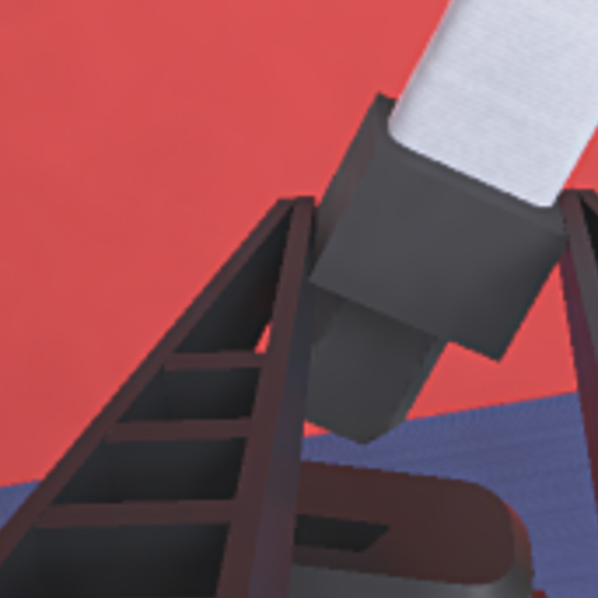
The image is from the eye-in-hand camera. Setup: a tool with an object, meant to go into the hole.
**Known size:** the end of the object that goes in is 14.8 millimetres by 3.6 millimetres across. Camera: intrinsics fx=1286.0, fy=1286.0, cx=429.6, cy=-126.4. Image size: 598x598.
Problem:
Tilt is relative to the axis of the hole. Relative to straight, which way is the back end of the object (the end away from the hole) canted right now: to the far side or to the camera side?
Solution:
Far side

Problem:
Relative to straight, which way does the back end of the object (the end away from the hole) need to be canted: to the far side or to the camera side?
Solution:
Camera side

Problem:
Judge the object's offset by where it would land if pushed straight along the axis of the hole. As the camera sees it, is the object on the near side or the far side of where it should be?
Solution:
the far side

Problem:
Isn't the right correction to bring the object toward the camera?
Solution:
Yes

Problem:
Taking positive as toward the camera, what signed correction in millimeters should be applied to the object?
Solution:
+5.7 mm

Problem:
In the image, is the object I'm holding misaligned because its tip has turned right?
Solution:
No

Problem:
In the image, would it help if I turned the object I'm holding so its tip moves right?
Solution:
Yes

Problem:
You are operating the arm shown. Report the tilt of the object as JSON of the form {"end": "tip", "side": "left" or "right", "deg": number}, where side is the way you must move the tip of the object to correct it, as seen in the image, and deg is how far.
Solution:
{"end": "tip", "side": "right", "deg": 17}
